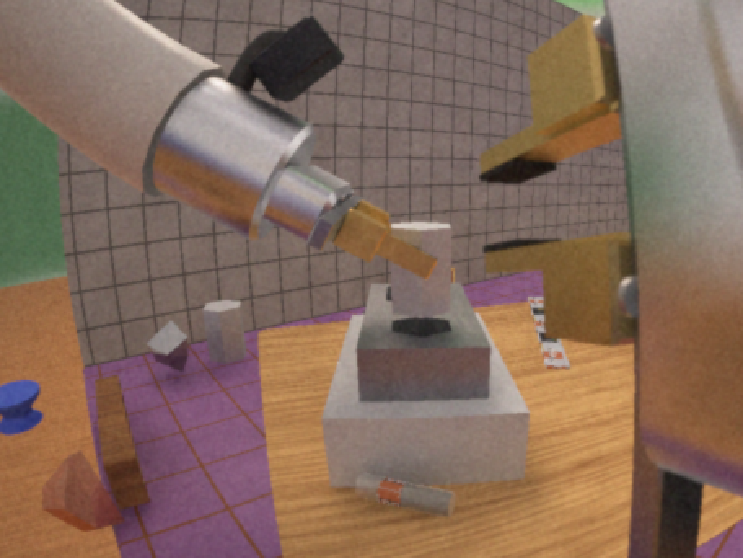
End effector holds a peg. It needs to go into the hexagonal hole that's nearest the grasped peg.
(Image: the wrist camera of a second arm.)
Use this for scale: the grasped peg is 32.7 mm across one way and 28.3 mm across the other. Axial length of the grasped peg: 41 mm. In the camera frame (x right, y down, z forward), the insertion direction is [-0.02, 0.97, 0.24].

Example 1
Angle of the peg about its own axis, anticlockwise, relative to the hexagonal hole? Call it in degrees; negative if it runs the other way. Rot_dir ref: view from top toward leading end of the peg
0
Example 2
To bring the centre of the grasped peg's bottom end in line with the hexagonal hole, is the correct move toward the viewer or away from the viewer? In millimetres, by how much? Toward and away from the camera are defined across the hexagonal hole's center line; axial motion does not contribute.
Hard to tell from this view: somewhere between 8.0 mm toward and 3.0 mm away. A closer look or another angle would help.
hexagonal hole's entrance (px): (421, 325)
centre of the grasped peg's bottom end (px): (420, 308)
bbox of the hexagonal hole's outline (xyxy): [391, 316, 451, 336]
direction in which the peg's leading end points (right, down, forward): [-0.03, 0.97, 0.24]
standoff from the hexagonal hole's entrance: 9.1 mm
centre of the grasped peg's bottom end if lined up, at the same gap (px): (420, 308)
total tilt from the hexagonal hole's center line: 0°
